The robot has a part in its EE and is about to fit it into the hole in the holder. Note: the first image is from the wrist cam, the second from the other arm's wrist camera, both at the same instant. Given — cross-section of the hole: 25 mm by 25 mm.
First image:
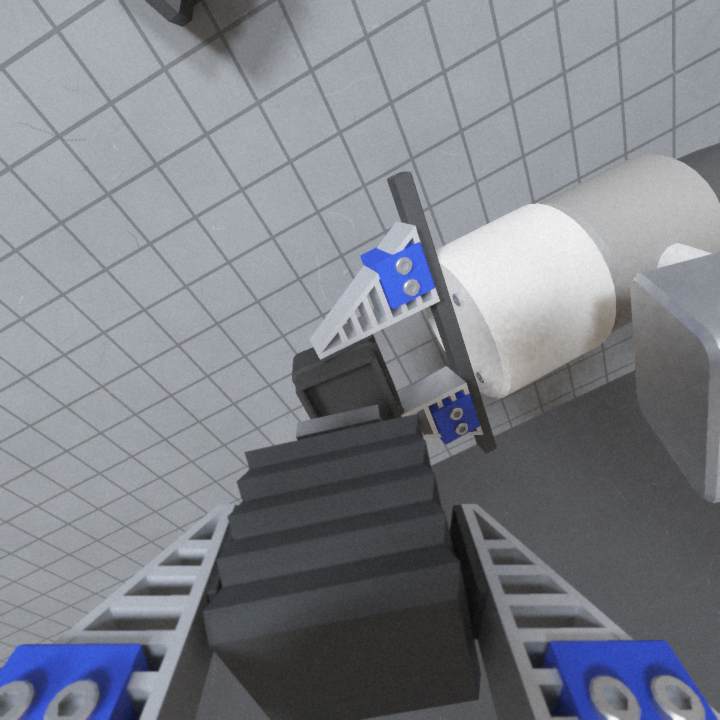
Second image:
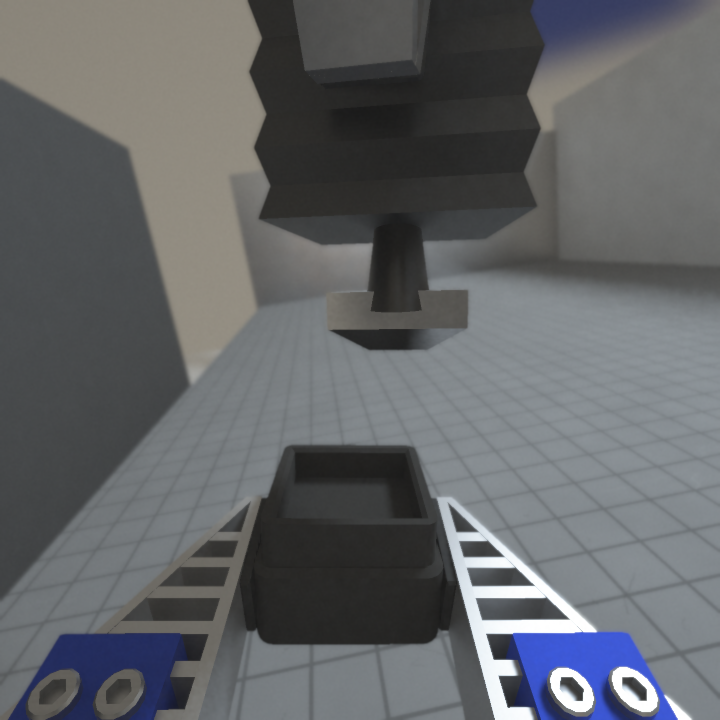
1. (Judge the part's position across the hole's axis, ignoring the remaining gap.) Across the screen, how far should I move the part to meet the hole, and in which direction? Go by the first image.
2.4 mm to the right

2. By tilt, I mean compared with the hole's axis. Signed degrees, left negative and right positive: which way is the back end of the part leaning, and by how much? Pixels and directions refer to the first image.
-4°

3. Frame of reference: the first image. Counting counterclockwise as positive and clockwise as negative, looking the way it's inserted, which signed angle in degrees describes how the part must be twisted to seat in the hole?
8°

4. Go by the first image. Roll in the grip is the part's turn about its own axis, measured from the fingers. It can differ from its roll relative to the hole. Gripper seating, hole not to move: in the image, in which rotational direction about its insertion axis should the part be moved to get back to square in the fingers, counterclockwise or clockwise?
Clockwise

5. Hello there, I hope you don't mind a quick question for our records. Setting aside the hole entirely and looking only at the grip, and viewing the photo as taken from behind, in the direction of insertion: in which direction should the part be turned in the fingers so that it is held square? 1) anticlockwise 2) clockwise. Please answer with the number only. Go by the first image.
2

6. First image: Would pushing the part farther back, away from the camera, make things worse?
No

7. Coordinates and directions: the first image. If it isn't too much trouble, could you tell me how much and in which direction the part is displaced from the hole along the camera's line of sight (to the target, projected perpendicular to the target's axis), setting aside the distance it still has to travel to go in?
8.4 mm toward the camera

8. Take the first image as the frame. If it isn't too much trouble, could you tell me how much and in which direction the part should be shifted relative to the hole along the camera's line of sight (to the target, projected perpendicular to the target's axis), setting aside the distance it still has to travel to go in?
8.4 mm away from the camera

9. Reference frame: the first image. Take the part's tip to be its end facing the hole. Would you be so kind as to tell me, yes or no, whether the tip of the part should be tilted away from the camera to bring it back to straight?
Yes

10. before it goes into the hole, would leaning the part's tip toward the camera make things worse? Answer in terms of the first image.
yes

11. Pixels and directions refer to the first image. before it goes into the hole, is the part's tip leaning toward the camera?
yes
